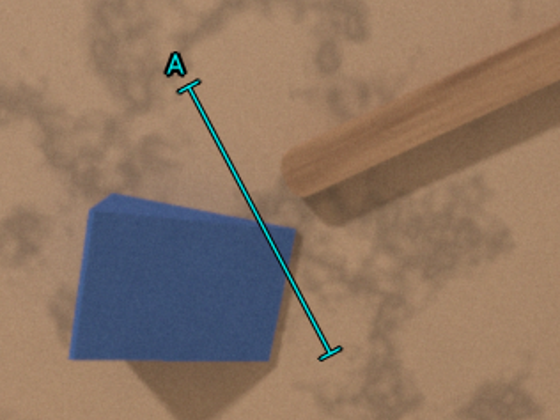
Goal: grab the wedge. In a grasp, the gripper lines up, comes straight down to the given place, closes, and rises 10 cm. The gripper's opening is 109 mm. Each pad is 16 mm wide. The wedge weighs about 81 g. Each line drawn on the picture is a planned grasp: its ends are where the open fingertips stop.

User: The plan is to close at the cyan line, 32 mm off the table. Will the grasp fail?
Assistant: Yes.
